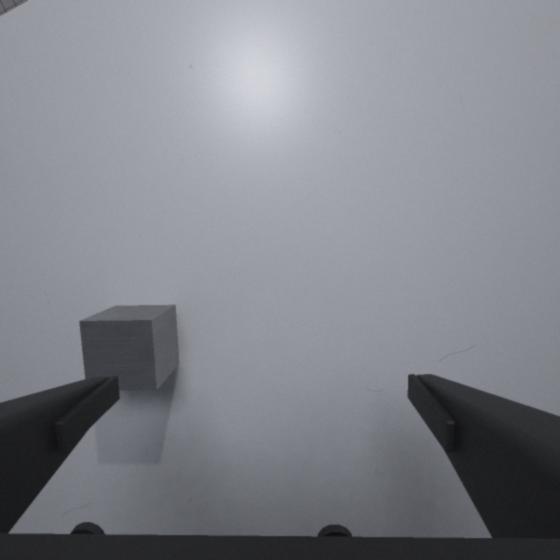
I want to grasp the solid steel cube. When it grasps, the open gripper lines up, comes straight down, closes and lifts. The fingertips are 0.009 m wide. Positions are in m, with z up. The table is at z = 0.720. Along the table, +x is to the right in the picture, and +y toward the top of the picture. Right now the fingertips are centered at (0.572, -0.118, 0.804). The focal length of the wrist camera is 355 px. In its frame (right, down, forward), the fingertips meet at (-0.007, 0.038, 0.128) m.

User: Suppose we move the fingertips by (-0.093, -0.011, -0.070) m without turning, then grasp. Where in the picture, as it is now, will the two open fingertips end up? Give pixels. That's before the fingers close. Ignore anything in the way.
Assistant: (19, 350) and (199, 349)

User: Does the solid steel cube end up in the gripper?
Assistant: Yes
